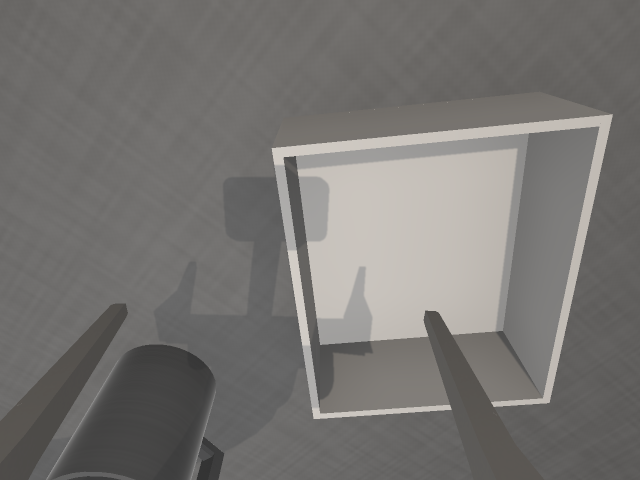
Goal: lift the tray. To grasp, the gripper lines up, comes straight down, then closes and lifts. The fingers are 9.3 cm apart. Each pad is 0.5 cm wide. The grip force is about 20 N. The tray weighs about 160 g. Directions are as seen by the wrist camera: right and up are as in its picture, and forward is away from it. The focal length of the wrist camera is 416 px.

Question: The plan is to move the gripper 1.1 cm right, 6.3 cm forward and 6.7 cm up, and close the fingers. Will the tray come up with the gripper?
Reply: Yes

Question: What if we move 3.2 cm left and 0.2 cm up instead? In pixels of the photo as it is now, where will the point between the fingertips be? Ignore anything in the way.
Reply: [175, 306]

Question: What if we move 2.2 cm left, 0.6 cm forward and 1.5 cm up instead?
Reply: [209, 262]

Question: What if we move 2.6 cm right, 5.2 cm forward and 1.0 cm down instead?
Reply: [349, 314]
